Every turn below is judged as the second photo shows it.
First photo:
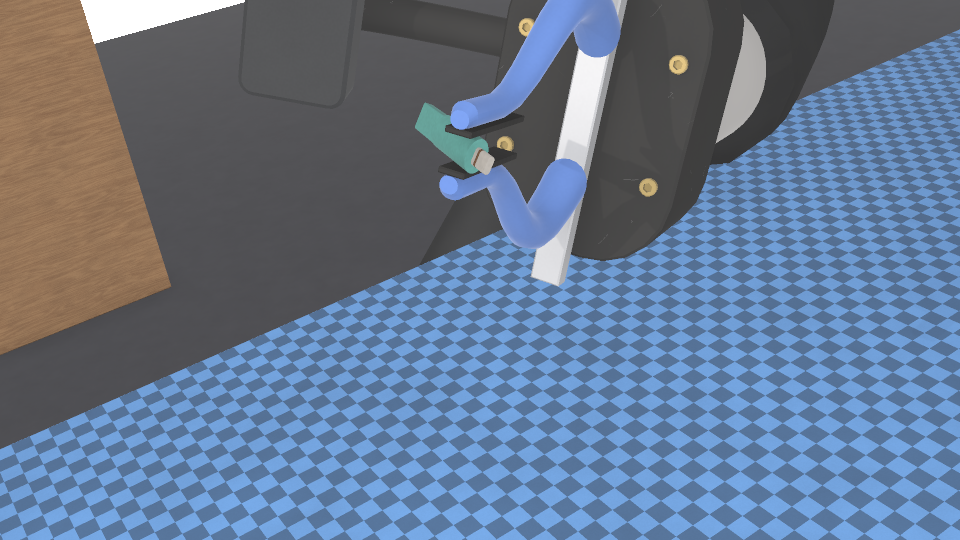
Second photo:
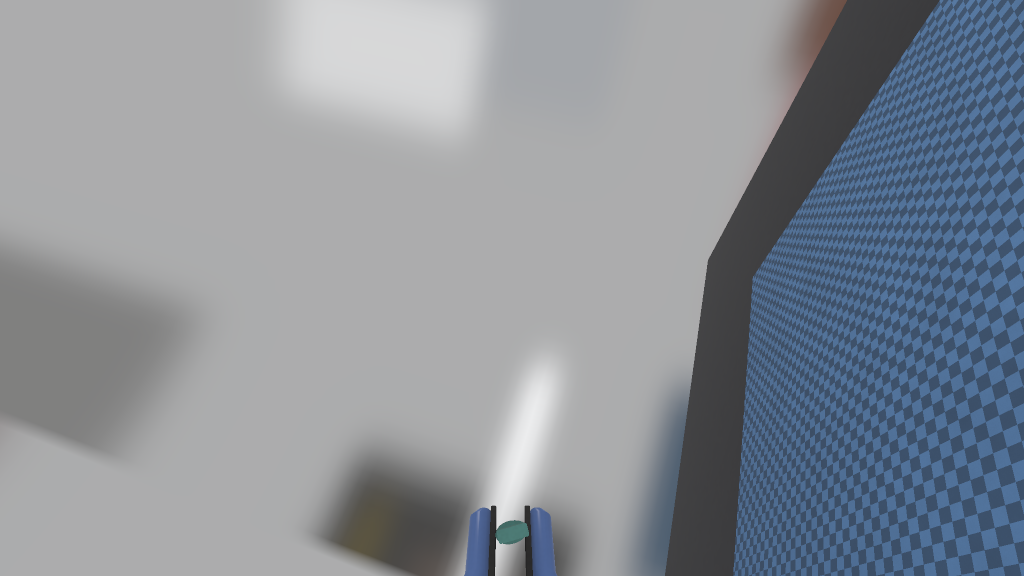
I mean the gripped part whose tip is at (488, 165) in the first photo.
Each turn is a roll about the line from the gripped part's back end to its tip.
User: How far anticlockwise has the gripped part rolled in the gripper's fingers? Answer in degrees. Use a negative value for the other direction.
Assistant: 14
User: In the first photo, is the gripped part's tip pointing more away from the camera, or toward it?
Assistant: Toward
